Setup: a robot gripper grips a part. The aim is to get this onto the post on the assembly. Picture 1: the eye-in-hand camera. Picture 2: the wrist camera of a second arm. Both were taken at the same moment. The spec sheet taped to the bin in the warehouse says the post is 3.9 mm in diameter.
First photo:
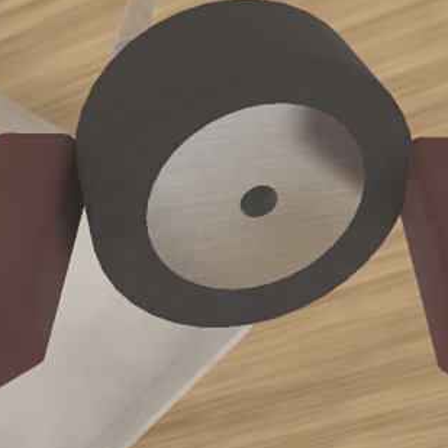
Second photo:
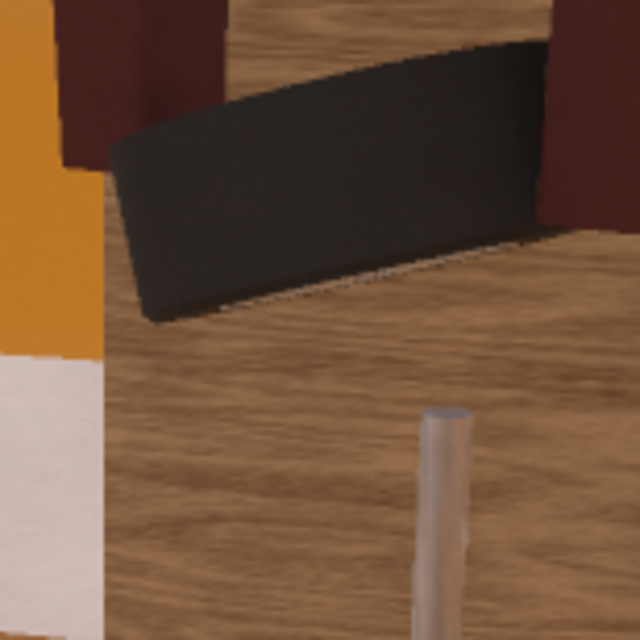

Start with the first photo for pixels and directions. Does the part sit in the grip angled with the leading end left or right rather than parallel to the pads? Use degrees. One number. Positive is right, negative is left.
-17

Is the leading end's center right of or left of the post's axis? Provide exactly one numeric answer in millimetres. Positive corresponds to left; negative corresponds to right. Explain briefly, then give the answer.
Leading end at (224, 132), post at (128, 53)
Gap along the axis ≈ 7.9 mm
Pushed straight on, it lands at (225, 98)
Its miss has a component of 103.0 px right
Scale that way ≈ 7.76 px/mm
Offset = 103.0 / 7.76 = 13.3 mm
Final answer: -13.3

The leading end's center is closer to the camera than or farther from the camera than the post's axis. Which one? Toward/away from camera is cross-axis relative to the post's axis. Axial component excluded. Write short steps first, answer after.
The first photo: leading end at (224, 132), post at (128, 53)
The second photo: leading end at (369, 276), post at (447, 412)
Let g be the gap along the axis, d the offset away from the first photo's camera, and s the offset to the right in the first photo
s ≈ 13.3 mm
In the first photo it looks 6.5 mm out along the axis: 0.49 g + 0.86 d - 0.11 s = 6.5
In the second photo it looks 10.4 mm out along the axis: 0.98 g + 0.16 d + 0.15 s = 10.4
Solving: g = 7.8 mm, d = 4.8 mm
Final answer: Farther

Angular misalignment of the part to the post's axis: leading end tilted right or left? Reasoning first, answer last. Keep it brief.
Leading end at (224, 132)
10 mm back along its center line: (248, 180)
If it were straight, that would be at (222, 182)
The difference has a component of 25.9 px right
At about 8.9 px/mm, that's 25.9 / 8.9 = 2.9 mm
Its back end leans asin(2.9 / 10) = 17° that way, so its leading end points left
Final answer: Left
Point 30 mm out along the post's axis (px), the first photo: (89, 202)
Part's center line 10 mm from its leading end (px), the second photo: (344, 148)
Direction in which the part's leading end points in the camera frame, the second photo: [0.21, 0.97, 0.16]
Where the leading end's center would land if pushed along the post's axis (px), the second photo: (365, 376)

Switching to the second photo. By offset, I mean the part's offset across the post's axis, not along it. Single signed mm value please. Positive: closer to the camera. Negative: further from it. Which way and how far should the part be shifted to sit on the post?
12.5

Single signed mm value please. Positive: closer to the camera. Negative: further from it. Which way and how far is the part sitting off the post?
-12.5
